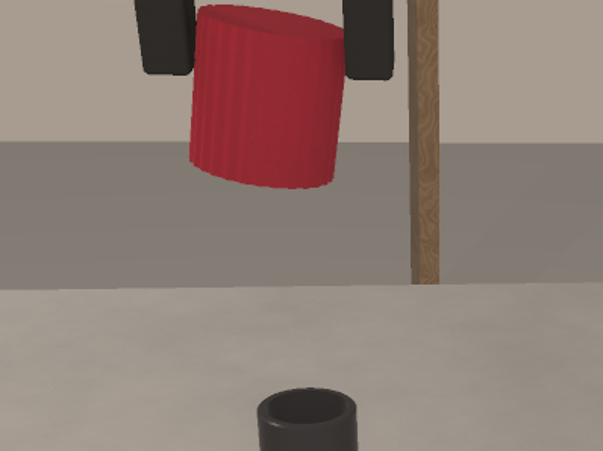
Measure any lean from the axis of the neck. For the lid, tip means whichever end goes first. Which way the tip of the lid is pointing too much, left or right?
It points too much to the left.
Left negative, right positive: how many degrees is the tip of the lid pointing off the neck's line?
-9°
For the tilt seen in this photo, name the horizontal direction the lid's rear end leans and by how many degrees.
Right, 9°
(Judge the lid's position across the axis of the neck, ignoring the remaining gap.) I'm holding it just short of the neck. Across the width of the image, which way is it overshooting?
To the left.
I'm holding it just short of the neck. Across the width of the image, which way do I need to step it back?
To the right.
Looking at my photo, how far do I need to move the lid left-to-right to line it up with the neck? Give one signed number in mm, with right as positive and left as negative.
+5.0 mm
